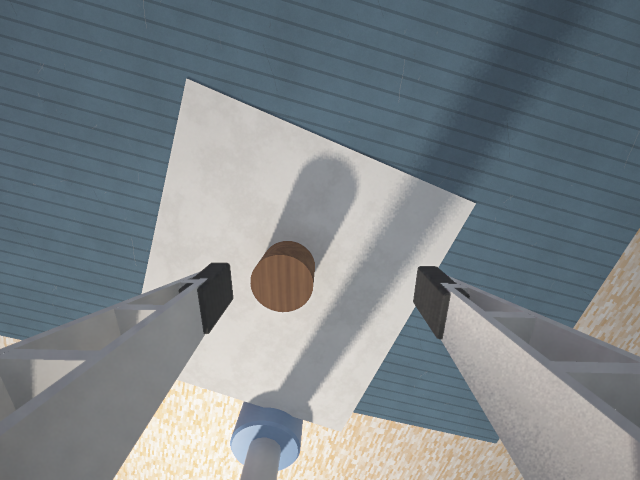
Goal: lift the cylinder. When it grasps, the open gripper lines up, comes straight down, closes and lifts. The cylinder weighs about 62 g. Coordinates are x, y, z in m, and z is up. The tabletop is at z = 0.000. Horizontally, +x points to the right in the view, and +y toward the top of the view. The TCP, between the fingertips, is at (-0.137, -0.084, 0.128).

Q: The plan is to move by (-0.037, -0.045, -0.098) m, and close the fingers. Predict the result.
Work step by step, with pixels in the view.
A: Open fingertips: (236, 277) and (331, 279)
Their height above the table: 0.030 m
Way in: clear.
The fingers overlap it by 0.011 m from their tips.
Width at the pads: 0.055 m
Once gripped, the pads press on it head-on.
Weight: about 62 g
Center of mass: (285, 274), 0.001 m horizontally from the middle of where it's gripped
The pads can hold that.
Answer: It's held firmly, and lifts cleanly.
